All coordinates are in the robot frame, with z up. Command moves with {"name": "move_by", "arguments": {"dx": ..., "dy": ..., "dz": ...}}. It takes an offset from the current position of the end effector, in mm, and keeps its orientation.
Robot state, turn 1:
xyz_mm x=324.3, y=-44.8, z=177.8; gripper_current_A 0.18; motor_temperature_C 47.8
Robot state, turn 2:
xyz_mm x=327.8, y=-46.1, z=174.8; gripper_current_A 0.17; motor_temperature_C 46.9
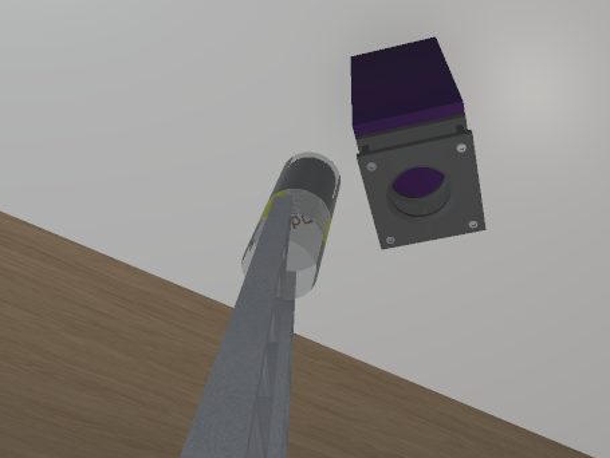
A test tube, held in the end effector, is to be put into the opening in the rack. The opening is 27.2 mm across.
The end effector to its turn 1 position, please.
{"name": "move_by", "arguments": {"dx": -3.5, "dy": 1.3, "dz": 3.0}}
